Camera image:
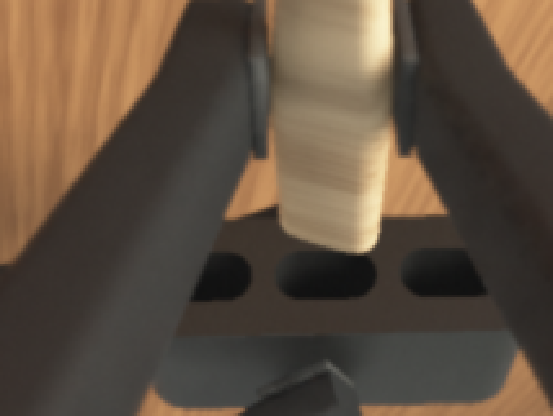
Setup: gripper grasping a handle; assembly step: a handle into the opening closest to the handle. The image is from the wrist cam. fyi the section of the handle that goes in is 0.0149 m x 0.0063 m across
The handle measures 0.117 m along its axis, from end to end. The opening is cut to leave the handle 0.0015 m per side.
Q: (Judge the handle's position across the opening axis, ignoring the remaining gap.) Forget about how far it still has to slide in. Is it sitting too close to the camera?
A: Yes
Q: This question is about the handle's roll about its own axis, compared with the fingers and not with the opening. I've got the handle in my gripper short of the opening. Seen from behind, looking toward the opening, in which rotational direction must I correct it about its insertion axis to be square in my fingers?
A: Counter-clockwise
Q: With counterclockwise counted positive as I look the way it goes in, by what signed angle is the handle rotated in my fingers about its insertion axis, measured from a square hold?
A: -17°
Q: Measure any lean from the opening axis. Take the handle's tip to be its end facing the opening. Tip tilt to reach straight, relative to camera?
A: 6° toward the camera.
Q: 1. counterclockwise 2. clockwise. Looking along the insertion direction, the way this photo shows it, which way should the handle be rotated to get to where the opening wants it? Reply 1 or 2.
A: 1
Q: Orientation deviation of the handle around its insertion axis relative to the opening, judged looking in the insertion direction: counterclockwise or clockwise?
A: clockwise
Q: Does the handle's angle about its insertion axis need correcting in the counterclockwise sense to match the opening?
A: Yes.
